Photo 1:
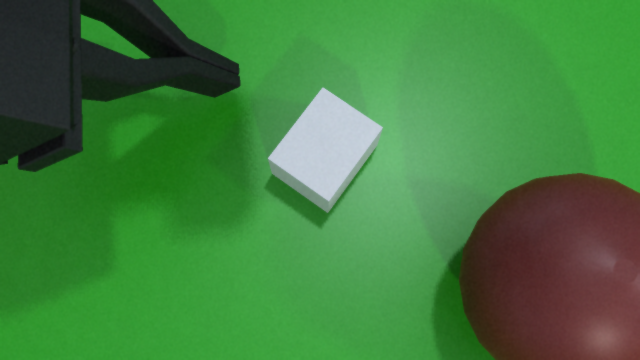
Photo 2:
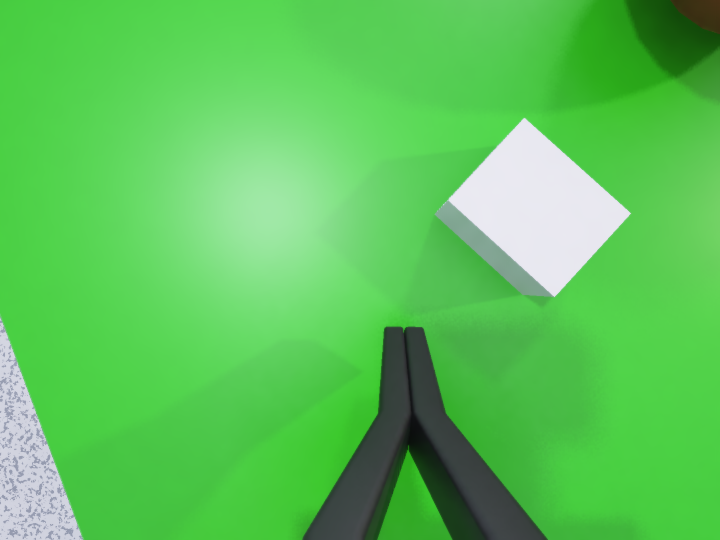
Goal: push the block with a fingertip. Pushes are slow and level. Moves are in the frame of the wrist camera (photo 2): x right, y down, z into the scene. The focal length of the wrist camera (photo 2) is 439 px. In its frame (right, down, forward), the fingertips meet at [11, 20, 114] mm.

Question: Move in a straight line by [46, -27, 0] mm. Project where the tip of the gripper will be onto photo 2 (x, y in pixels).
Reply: [579, 244]

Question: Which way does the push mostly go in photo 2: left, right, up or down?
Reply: right

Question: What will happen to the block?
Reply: It slides, and turns counterclockwise by about 50° (seen from above).
